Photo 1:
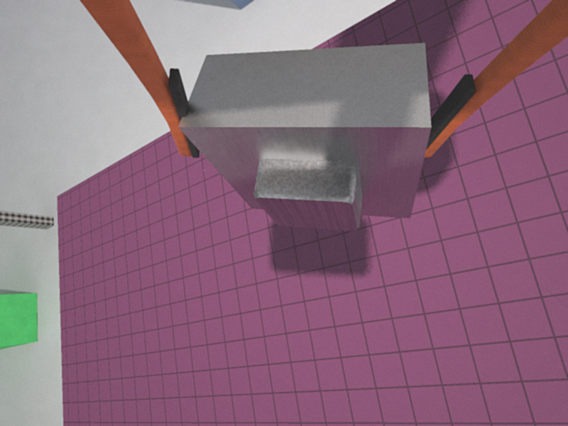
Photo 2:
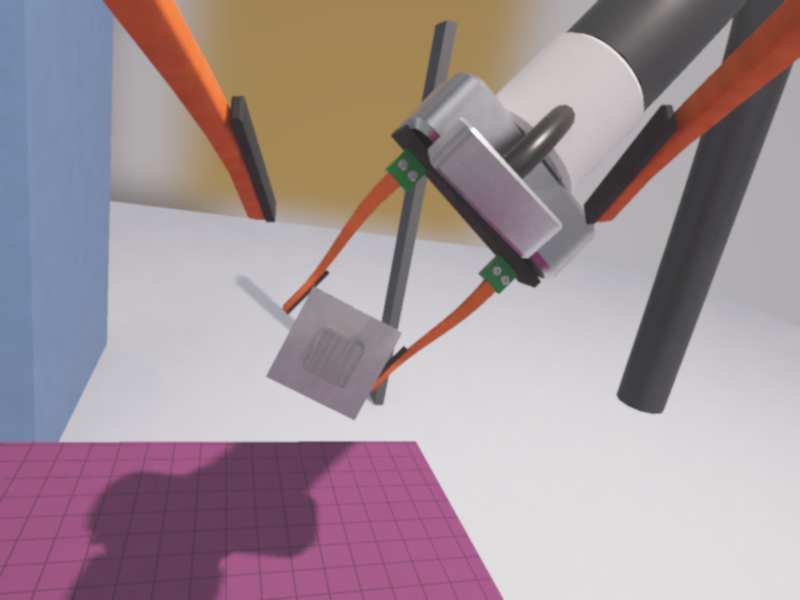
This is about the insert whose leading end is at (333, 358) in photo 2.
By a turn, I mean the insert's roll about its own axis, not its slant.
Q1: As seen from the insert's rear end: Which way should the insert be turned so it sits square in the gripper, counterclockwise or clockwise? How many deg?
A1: 17 deg counterclockwise

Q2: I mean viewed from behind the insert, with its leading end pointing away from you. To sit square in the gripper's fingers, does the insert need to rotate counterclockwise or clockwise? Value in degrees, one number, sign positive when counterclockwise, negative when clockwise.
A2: 17
